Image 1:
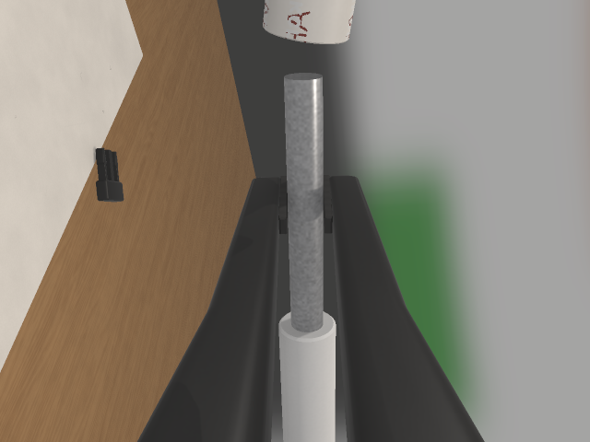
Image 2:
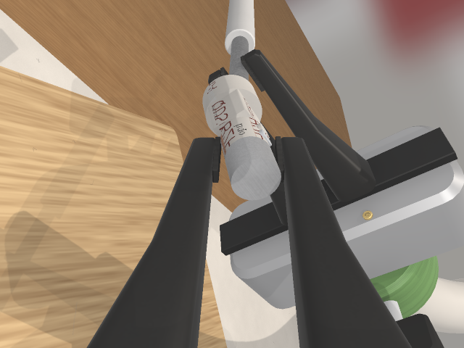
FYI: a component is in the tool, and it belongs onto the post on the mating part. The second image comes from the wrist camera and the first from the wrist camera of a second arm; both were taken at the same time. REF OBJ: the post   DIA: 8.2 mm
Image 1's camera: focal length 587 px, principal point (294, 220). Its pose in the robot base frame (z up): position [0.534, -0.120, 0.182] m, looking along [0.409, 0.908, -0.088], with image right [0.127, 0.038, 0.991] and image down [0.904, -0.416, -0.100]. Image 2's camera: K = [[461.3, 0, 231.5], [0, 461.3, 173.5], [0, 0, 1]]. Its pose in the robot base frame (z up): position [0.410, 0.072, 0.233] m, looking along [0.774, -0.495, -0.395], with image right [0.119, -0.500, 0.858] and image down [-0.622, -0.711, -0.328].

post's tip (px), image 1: (303, 76)
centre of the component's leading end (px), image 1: (305, 32)
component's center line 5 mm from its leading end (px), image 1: (309, 8)
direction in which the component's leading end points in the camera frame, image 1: [-0.13, 0.86, 0.50]
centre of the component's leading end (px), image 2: (229, 99)
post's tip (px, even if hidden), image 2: (237, 104)
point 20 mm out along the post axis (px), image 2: (236, 132)
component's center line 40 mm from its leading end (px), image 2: (250, 164)
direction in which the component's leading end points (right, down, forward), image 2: [-0.15, -0.58, 0.80]
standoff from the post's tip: 8 mm
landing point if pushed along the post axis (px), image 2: (229, 89)
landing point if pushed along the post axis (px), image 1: (306, 70)
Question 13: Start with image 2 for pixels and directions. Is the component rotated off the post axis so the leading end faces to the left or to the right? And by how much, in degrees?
left, 10 deg
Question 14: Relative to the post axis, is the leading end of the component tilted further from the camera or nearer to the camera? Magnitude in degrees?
further, 1 deg
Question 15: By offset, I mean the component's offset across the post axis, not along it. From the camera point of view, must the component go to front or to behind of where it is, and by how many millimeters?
To behind, 6 mm
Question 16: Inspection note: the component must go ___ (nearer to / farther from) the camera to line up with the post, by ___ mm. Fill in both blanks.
Farther from, 6 mm
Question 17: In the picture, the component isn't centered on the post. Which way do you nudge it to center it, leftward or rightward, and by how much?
Rightward, 3 mm
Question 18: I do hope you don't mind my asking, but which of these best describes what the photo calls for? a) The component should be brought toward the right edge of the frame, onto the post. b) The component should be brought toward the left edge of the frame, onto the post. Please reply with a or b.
a
